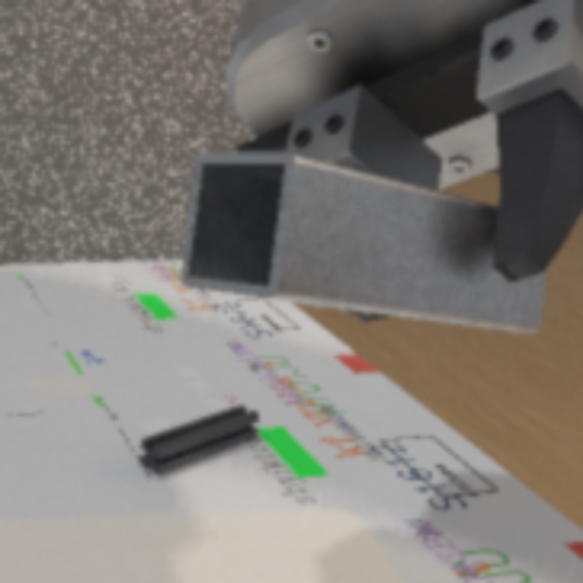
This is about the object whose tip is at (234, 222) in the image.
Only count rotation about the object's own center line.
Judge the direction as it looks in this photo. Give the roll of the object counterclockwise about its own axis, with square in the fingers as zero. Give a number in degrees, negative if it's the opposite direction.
-19

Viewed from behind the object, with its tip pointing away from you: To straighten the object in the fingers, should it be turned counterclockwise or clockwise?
clockwise

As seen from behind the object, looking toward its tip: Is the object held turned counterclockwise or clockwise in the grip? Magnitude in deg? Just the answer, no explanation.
19° counterclockwise

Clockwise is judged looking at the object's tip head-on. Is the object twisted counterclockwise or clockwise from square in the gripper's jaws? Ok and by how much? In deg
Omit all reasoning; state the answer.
19° clockwise
